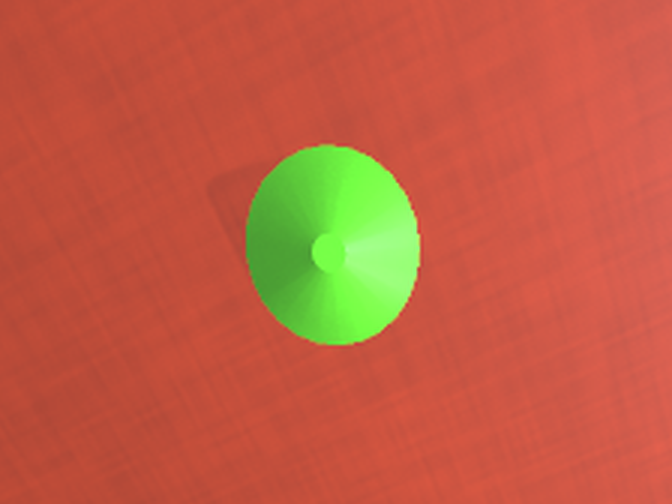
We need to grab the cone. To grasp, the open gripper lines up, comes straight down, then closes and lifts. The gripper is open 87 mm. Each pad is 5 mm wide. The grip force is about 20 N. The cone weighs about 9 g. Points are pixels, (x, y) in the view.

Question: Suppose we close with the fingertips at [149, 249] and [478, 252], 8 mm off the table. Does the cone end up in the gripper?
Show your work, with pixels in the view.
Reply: Way in: clear.
The fingers overlap it by 6 mm from their tips.
They meet a corner or a slope.
That's too steep for friction to hold.
Answer: No.
